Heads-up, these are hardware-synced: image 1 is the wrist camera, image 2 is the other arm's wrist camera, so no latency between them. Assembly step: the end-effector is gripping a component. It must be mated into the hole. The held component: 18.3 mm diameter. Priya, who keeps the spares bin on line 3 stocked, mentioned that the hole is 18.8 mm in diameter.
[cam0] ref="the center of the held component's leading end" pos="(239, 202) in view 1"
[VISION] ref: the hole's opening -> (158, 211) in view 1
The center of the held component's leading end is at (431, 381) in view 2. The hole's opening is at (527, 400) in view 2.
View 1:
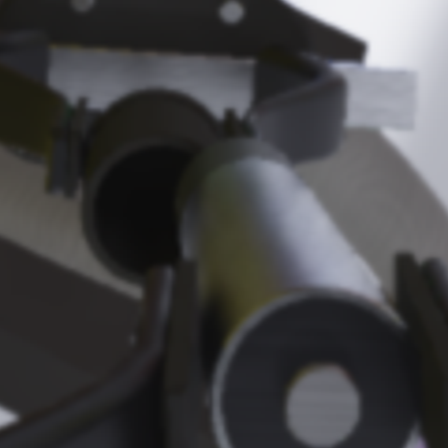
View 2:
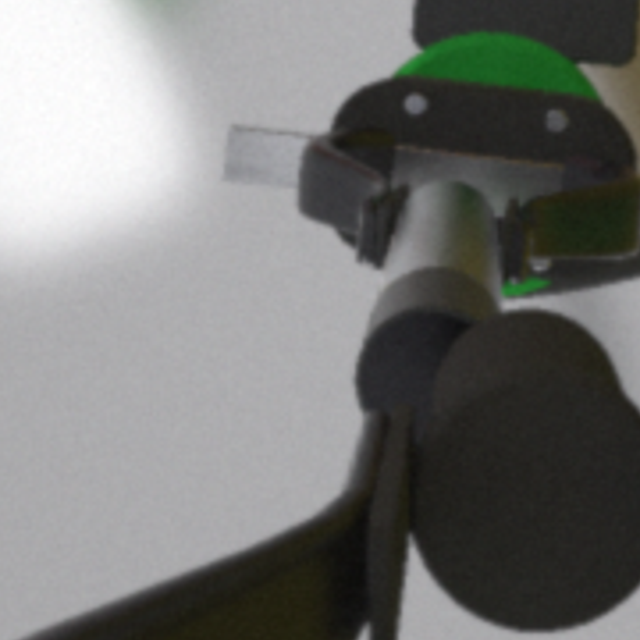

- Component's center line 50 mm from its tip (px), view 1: (292, 332)
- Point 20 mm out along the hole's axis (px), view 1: (162, 263)
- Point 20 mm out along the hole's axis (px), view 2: (520, 344)
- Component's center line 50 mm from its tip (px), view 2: (444, 253)
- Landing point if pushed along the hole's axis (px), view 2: (430, 383)
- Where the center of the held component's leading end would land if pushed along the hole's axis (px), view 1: (239, 200)
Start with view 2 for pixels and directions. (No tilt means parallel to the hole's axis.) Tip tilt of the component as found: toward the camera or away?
As found, the tip is tilted 4° away from the camera.
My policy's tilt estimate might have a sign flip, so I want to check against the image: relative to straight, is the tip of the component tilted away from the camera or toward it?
The tip is tilted away from the camera.
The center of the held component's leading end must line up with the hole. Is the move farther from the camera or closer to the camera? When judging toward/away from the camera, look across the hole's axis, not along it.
Farther
